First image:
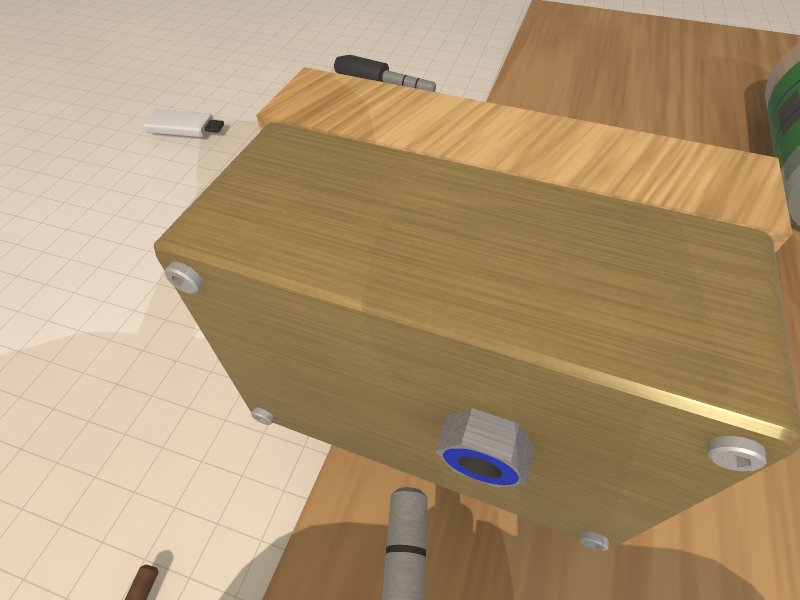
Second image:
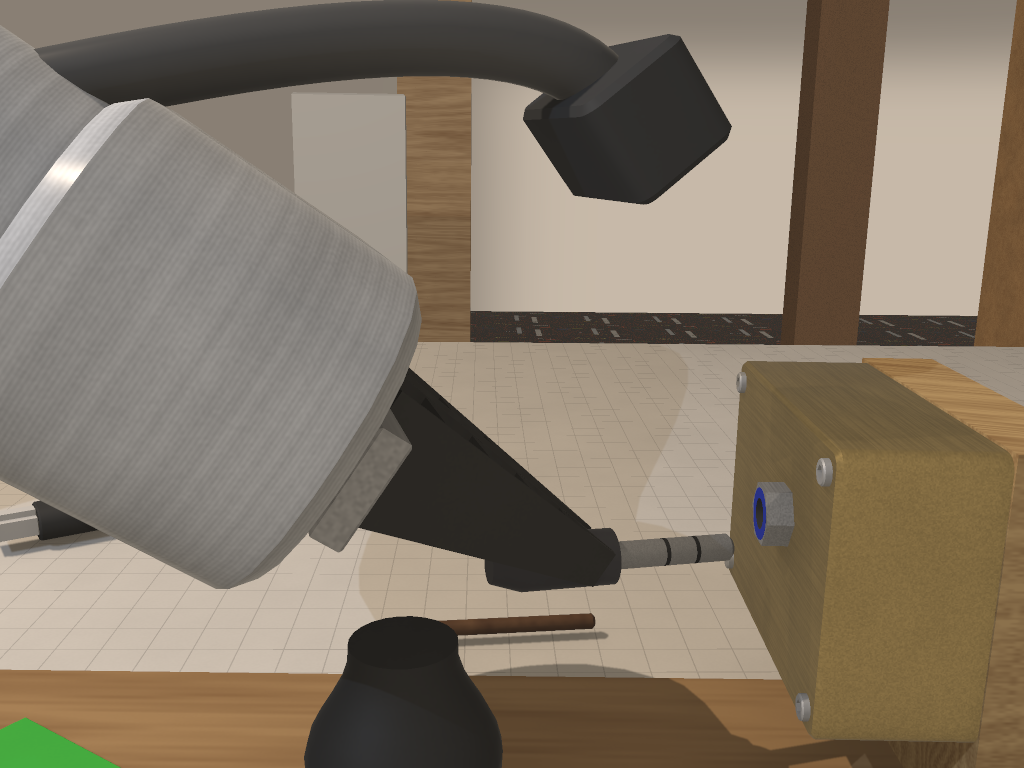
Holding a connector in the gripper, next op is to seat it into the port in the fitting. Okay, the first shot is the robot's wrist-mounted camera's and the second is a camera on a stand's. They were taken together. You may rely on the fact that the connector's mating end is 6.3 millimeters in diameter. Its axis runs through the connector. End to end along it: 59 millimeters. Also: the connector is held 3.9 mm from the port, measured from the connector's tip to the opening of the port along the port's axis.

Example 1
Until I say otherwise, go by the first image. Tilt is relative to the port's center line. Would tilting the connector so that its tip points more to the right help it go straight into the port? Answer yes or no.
yes
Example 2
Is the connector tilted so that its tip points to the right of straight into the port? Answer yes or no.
no
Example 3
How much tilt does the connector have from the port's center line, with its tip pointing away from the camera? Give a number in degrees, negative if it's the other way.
2
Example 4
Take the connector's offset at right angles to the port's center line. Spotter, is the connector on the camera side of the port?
No
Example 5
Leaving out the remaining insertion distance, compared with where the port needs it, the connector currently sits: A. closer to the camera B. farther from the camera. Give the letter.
B
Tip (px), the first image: (409, 491)
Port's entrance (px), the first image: (479, 467)
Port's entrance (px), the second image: (759, 513)
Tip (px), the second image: (729, 546)
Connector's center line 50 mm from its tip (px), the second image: (527, 562)
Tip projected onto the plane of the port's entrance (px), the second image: (746, 547)
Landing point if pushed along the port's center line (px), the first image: (416, 469)
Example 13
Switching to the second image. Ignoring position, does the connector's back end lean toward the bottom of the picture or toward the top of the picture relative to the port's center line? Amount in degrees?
Down, 5 deg
